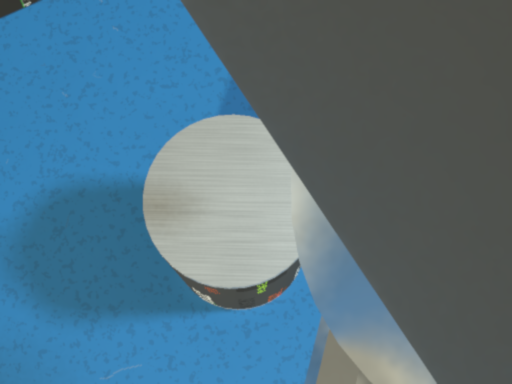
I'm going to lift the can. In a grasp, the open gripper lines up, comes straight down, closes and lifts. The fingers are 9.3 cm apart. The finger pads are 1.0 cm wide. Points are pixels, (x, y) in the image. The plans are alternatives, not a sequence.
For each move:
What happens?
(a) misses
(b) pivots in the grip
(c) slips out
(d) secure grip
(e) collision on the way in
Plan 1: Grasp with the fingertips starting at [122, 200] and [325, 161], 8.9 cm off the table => d
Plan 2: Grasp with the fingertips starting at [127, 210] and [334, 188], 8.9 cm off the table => d
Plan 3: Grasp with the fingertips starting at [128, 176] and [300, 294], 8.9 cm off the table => d
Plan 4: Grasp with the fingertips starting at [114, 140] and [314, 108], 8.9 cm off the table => c
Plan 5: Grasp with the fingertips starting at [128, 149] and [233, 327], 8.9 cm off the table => c
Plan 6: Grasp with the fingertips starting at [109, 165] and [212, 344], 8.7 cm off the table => c
